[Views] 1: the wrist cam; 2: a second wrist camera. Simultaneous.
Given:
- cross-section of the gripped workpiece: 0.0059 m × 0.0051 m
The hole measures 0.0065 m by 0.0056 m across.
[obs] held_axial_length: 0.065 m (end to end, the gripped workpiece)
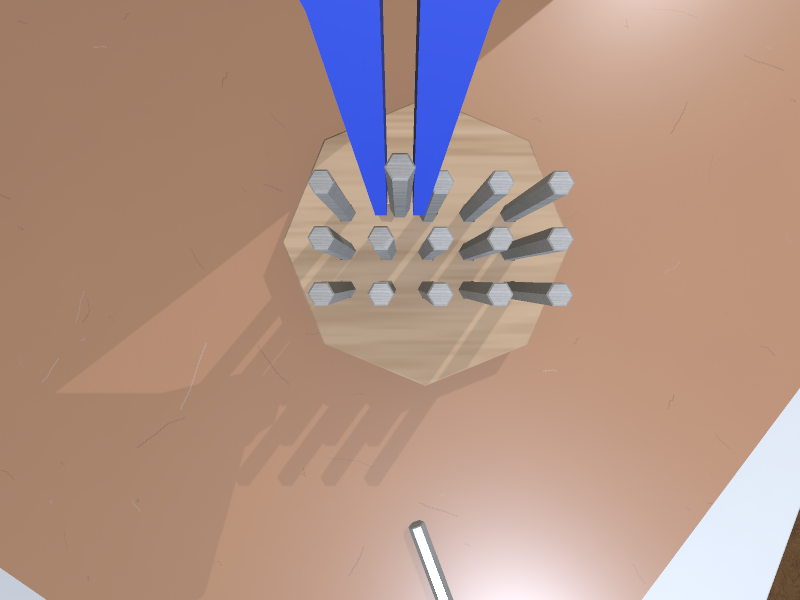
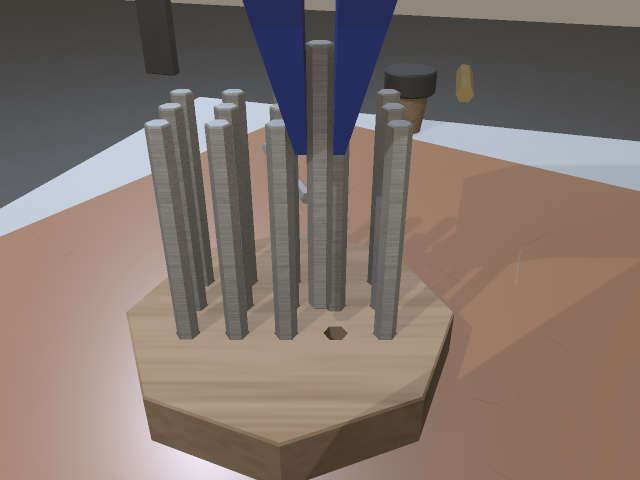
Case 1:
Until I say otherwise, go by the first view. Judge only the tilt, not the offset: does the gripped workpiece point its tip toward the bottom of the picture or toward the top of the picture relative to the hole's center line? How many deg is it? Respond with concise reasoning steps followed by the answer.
Tip at (400, 209)
50 mm back along its center line: (399, 179)
If it were straight, that would be at (399, 179)
The difference has a component of 0.0 px toward the top of the picture
At about 4.74 px/mm, that's 0.0 / 4.74 = 0.0 mm
Its rear end leans asin(0.0 / 50) = 0° that way
So: 0 degrees

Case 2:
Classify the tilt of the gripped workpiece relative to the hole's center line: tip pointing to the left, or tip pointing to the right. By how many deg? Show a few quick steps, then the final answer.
Tip at (400, 209)
50 mm back along its center line: (399, 179)
If it were straight, that would be at (399, 179)
The difference has a component of 0.0 px to the left
At about 4.71 px/mm, that's 0.0 / 4.71 = 0.0 mm
Its rear end leans asin(0.0 / 50) = 0° that way
So: 0 degrees

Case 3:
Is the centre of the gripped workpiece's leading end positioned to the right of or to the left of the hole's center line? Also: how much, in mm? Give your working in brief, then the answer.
Tip at (400, 209), hole at (386, 212)
Gap along the axis ≈ 9.7 mm
Pushed straight in, it lands at (400, 212)
Its miss has a component of 13.0 px to the right
Scale that way ≈ 3.15 px/mm
Offset = 13.0 / 3.15 = 4.1 mm
So: Right, 4.1 mm
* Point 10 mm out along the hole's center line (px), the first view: (386, 208)
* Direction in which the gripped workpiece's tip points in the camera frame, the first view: [0.00, -0.04, 1.00]
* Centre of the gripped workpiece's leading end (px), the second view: (319, 303)
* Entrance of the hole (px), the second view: (335, 333)
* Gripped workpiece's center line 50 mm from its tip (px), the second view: (320, 113)
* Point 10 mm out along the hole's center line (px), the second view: (336, 302)
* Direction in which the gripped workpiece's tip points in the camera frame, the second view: [0.00, 0.86, 0.50]
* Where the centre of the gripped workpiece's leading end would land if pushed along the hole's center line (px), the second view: (319, 333)
